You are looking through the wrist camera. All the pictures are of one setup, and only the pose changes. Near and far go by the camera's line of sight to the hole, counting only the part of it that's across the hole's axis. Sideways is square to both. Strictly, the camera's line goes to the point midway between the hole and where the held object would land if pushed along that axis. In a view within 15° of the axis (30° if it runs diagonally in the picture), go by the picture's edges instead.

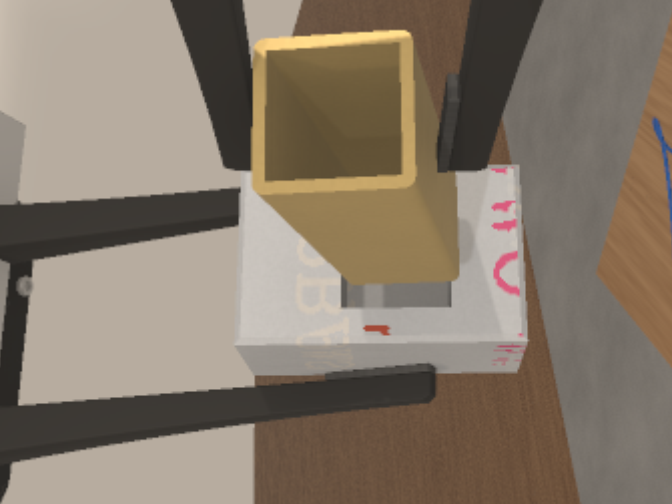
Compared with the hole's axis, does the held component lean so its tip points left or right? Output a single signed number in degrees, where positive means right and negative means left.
6.3
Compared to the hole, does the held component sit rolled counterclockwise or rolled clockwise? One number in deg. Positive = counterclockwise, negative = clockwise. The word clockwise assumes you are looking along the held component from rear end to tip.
0.0
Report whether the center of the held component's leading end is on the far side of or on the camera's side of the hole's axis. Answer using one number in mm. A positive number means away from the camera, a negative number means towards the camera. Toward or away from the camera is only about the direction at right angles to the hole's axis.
1
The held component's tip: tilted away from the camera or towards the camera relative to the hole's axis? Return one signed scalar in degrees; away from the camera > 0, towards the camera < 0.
6.1
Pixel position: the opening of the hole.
(395, 254)
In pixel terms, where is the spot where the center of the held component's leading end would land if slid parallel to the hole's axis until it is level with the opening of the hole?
(403, 249)
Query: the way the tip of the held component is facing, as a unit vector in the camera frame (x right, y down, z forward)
[0.13, 0.26, 0.96]
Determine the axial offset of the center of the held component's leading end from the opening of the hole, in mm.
13

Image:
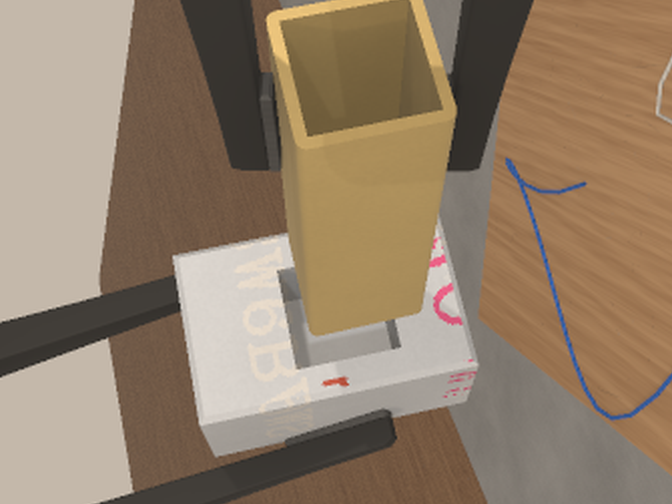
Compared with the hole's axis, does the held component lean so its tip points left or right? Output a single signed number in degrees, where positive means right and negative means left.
-0.5
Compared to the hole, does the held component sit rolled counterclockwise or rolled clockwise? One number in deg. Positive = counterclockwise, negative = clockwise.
1.1
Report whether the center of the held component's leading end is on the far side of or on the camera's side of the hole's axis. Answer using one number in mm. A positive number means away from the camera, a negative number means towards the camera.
-2
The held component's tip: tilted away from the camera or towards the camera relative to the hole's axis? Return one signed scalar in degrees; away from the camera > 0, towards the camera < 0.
-1.2
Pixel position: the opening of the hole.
(338, 308)
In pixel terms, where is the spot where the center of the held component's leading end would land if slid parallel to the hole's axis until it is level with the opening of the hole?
(354, 316)
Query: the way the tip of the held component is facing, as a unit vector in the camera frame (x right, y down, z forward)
[-0.04, 0.45, 0.89]
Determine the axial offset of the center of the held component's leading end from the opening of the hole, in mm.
25

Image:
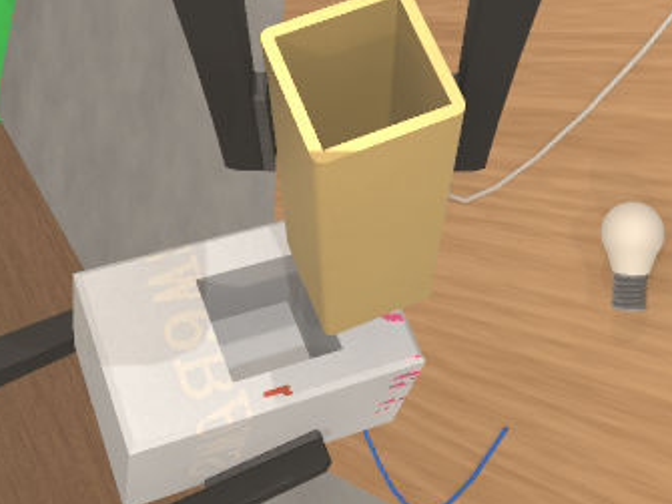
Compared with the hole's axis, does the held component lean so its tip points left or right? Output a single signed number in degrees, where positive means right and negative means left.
7.5
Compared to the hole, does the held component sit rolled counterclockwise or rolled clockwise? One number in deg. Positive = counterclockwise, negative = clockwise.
0.7
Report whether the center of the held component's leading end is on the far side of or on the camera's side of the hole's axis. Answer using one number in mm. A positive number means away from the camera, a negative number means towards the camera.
10
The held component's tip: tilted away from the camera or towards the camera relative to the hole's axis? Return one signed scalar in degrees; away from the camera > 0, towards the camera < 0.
11.5
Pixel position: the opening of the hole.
(268, 314)
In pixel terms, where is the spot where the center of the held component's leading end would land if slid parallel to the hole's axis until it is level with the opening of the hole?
(349, 290)
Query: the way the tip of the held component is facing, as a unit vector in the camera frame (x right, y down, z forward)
[-0.03, 0.43, 0.90]
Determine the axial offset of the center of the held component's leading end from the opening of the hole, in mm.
9

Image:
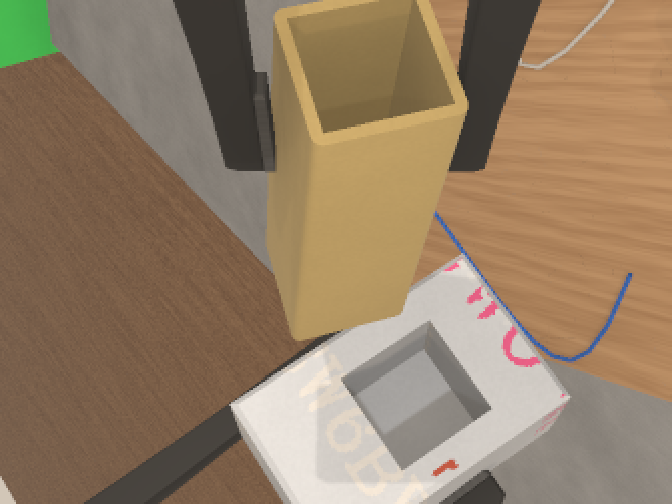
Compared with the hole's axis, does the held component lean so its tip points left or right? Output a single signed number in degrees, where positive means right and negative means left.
-4.2
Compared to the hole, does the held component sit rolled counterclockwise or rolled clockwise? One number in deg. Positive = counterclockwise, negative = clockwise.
-17.3
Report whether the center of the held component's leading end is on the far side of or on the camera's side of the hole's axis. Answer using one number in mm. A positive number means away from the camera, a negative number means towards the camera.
14
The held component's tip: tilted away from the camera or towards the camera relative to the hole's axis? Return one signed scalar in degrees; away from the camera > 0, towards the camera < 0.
-2.9
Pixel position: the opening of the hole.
(416, 393)
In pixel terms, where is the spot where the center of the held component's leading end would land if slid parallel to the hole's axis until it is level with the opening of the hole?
(335, 316)
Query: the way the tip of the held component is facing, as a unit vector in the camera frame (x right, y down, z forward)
[-0.10, 0.47, 0.88]
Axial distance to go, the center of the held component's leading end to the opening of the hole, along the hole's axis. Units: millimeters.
Can't tell exactly from nearly end-on: roughly 14 to 37 mm. A look from the side would help.

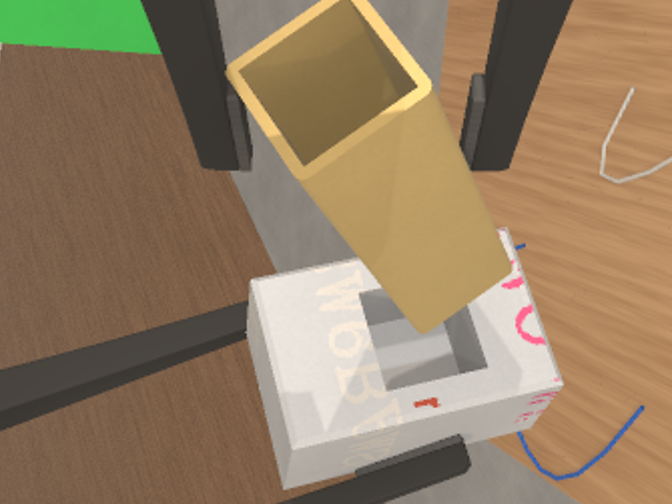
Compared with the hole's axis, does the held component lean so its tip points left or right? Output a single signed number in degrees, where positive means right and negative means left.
17.1
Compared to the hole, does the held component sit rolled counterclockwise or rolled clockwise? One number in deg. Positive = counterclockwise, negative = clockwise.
16.6
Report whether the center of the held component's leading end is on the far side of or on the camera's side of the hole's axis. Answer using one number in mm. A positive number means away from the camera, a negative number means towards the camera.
2
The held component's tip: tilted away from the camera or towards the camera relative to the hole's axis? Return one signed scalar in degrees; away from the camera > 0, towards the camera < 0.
13.6
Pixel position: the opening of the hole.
(422, 329)
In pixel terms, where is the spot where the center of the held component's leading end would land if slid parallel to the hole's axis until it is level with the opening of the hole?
(413, 317)
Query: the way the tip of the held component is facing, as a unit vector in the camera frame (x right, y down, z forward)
[0.23, 0.40, 0.89]
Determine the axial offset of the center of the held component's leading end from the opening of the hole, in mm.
27

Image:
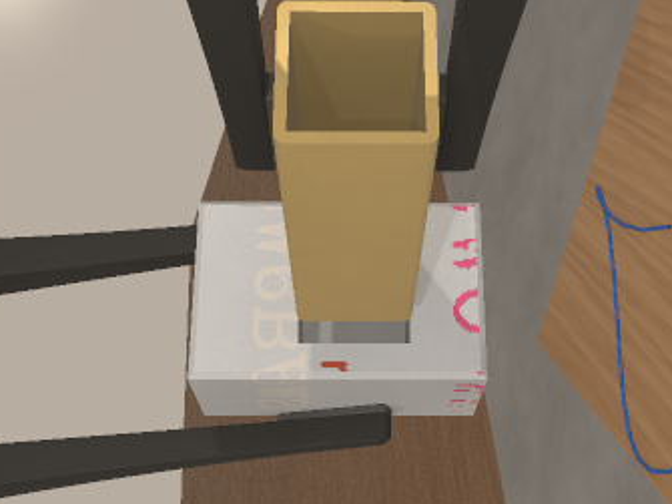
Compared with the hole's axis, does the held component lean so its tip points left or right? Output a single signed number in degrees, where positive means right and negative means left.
0.0
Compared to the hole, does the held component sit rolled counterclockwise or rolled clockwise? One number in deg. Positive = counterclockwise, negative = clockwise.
0.0
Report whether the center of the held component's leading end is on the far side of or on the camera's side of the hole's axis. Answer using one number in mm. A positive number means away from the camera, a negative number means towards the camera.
0
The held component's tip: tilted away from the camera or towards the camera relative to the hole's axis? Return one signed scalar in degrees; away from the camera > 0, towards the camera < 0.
0.0
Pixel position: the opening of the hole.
(354, 290)
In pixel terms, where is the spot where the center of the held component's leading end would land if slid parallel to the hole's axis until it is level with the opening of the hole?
(354, 290)
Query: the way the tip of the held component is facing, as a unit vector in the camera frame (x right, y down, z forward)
[-0.03, 0.43, 0.90]
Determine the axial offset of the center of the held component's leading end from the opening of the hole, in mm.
13

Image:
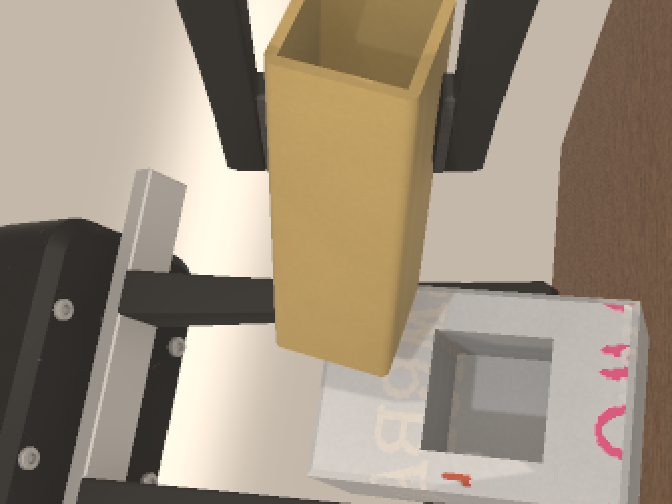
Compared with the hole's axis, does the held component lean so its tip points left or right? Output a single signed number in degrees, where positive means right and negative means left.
-16.7
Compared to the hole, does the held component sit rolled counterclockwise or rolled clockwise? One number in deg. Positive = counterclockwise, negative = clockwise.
-7.2
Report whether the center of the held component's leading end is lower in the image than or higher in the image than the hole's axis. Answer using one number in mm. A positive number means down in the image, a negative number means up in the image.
-14
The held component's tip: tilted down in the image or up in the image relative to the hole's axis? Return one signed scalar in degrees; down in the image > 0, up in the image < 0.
16.2
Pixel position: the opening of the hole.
(487, 394)
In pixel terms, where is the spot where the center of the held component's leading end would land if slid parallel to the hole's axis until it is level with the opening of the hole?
(359, 322)
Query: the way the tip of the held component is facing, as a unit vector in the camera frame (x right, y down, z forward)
[-0.05, 0.62, 0.78]
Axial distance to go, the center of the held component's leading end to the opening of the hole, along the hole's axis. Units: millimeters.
Can't tell exactly from nearly end-on: roughly 0 to 20 mm. A look from the side would help.

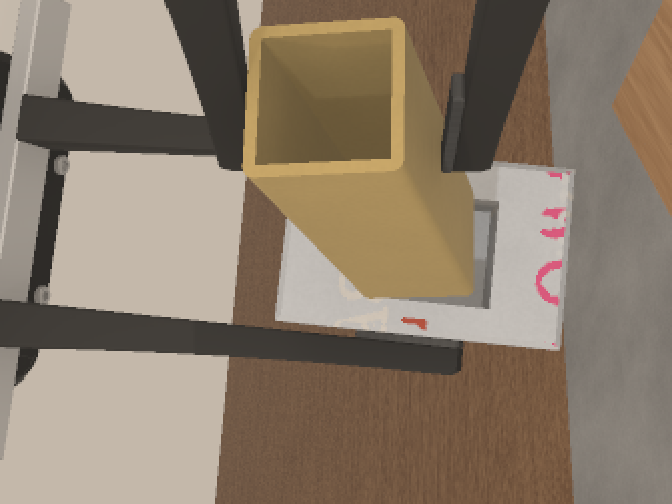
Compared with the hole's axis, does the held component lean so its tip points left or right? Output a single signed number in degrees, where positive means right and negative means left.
10.7
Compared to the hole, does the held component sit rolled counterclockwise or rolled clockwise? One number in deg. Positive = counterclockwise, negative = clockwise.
6.2
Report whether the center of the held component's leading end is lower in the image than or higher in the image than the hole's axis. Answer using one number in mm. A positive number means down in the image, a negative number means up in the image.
0
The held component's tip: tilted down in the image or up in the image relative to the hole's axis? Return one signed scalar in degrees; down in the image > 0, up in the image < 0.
10.2
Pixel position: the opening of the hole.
(440, 249)
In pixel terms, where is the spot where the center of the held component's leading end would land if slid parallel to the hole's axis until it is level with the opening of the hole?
(416, 248)
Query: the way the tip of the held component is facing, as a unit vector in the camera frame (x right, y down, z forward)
[0.19, 0.32, 0.93]
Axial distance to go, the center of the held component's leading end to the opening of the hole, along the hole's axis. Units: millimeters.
Can't tell exactly from nearly end-on: roughly 6 to 29 mm. A look from the side would help.
